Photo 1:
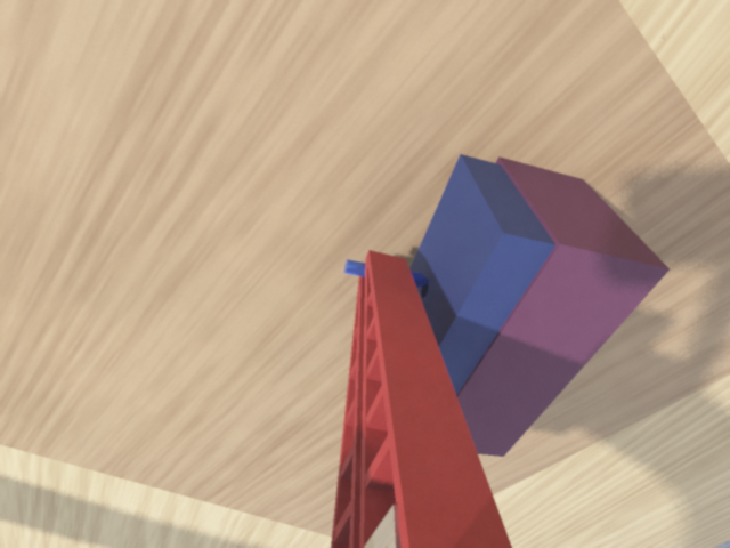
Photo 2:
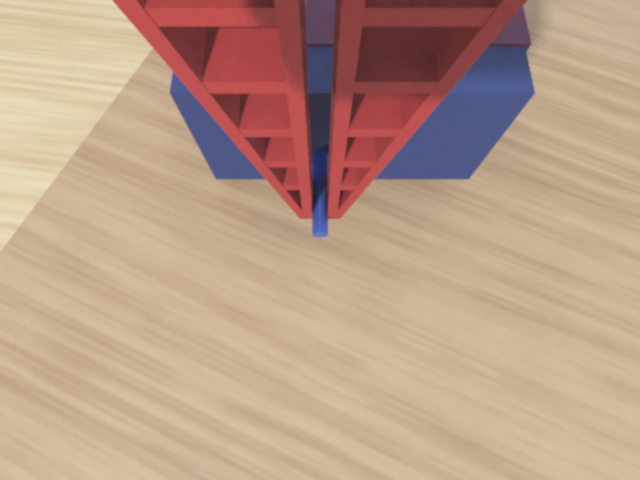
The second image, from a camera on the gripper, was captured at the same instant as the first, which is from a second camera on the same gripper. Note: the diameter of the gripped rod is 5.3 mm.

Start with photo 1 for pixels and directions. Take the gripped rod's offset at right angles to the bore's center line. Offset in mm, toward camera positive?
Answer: 2.4 mm
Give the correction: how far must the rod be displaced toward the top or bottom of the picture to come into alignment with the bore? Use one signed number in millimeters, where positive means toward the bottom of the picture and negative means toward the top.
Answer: +2.8 mm
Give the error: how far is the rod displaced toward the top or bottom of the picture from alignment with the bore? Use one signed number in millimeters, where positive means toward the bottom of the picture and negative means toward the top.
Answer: -2.8 mm
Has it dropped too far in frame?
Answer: No
